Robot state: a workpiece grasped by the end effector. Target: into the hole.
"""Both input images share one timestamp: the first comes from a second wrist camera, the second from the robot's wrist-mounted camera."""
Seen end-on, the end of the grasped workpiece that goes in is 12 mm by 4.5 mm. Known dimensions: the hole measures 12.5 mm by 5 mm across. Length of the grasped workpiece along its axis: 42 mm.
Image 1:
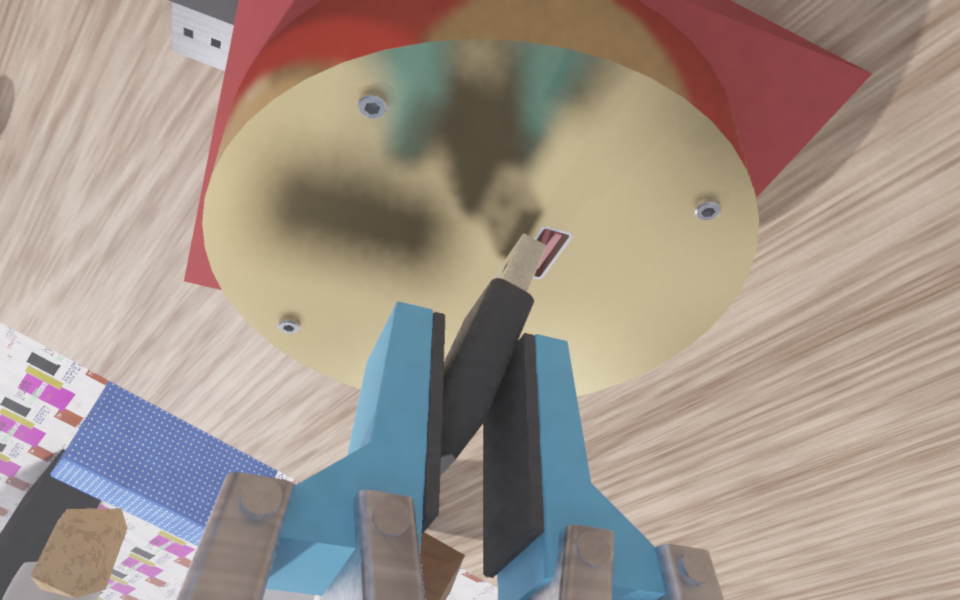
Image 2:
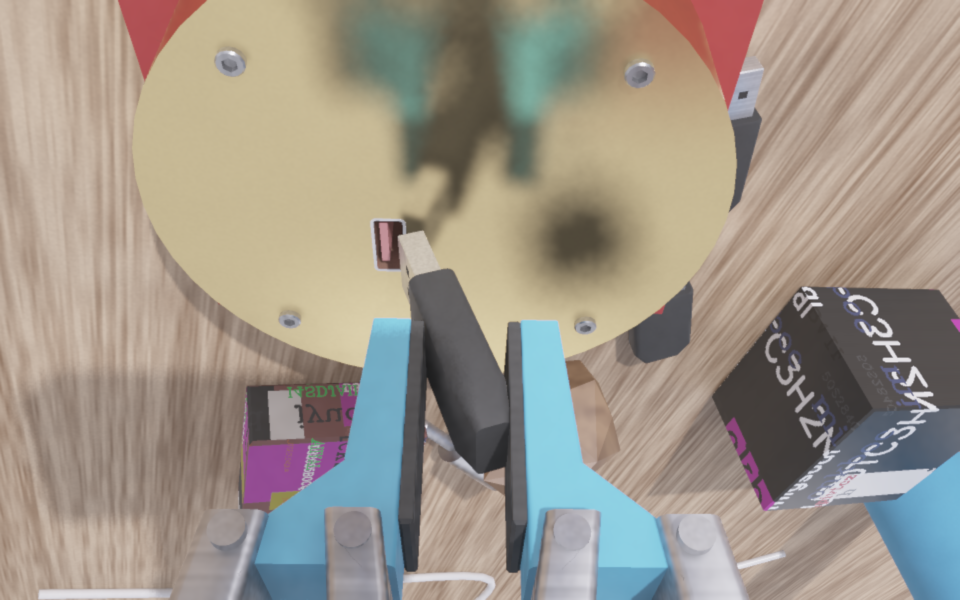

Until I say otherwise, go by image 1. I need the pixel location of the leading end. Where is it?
(522, 257)
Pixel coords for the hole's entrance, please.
(541, 253)
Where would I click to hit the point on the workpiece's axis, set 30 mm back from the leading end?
(459, 396)
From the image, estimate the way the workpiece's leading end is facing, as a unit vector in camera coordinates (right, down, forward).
[0.35, -0.73, 0.59]
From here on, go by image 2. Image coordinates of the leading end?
(412, 258)
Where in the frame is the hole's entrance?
(389, 245)
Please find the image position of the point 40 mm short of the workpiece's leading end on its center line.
(489, 438)
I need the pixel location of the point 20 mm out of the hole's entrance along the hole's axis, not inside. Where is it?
(380, 338)
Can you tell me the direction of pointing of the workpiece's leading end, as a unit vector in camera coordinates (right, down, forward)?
[-0.33, -0.66, 0.67]
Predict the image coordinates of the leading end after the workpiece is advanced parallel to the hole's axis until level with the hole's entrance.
(413, 247)
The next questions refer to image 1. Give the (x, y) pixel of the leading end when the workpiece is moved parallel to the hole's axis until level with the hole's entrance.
(521, 246)
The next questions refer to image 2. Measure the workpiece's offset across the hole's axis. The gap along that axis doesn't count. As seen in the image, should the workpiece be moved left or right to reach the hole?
Left
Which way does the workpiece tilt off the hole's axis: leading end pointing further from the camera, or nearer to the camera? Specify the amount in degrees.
Further, 9 degrees
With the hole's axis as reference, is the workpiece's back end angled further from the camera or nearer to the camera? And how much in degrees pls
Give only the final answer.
Nearer, 9 degrees
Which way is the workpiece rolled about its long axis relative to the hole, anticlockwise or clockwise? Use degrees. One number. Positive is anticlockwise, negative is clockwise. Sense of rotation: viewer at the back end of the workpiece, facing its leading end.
1
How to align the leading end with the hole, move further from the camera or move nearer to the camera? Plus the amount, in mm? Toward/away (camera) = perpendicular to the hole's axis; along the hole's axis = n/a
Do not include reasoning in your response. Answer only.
0.0 mm
